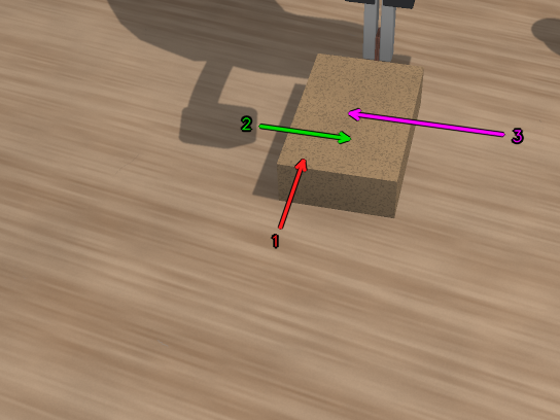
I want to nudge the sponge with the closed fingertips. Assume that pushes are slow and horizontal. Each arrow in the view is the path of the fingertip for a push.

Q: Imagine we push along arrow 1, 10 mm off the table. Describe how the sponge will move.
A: It slides, and turns clockwise by about 10° (seen from above).
